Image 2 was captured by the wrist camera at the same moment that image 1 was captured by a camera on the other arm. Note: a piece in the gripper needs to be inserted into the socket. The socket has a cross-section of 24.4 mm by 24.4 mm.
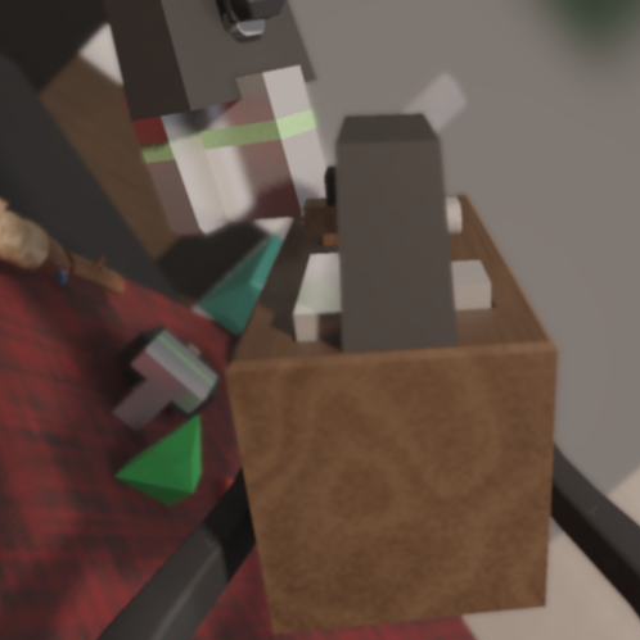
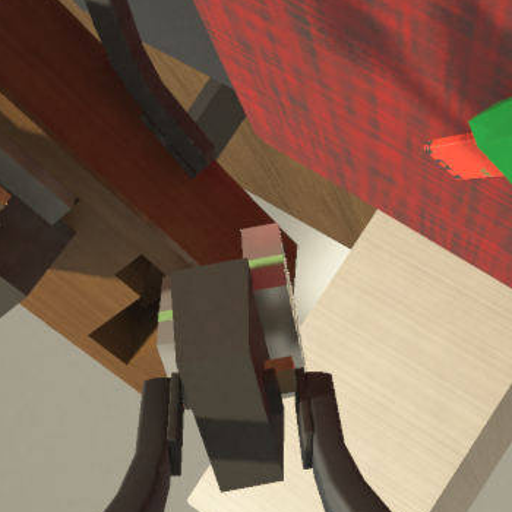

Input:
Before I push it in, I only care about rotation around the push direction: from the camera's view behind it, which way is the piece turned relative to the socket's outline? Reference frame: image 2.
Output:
Clockwise
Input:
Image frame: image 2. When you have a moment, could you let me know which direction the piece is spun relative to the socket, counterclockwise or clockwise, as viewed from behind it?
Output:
Clockwise
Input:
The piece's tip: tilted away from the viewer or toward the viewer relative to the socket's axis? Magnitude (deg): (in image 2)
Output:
7.1° away
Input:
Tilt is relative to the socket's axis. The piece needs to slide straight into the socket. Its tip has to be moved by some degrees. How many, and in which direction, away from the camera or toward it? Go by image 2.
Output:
7.1 degrees, toward the camera.
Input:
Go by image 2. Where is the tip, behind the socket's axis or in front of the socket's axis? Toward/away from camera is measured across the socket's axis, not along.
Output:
in front
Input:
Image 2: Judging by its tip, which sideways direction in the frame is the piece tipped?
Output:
Left
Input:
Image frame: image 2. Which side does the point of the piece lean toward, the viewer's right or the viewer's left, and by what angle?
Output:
The viewer's left, 5.6°
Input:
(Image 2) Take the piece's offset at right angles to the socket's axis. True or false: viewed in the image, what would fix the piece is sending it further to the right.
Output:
False
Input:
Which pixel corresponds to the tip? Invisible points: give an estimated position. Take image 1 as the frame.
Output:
(267, 213)
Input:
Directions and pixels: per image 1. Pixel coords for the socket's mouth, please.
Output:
(390, 224)
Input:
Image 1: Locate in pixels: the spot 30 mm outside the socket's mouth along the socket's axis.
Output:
(378, 41)
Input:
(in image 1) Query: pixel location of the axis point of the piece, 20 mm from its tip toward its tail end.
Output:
(231, 96)
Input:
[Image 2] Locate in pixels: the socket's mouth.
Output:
(146, 323)
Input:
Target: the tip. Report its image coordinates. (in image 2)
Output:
(229, 284)
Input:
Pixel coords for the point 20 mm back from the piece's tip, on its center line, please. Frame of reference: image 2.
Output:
(231, 346)
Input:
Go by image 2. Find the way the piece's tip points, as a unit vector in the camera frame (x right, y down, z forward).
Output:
[-0.12, -0.63, 0.77]
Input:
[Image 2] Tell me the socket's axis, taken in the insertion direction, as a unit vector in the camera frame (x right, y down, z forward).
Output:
[0.01, -0.70, 0.72]
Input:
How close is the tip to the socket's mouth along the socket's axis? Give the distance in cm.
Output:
0.25 cm
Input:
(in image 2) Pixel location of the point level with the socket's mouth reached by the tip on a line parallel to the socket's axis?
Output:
(230, 277)
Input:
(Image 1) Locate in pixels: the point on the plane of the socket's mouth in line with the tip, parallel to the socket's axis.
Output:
(269, 226)
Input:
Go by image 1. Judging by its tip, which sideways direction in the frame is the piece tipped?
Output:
Right
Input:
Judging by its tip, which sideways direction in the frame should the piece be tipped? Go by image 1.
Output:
Left
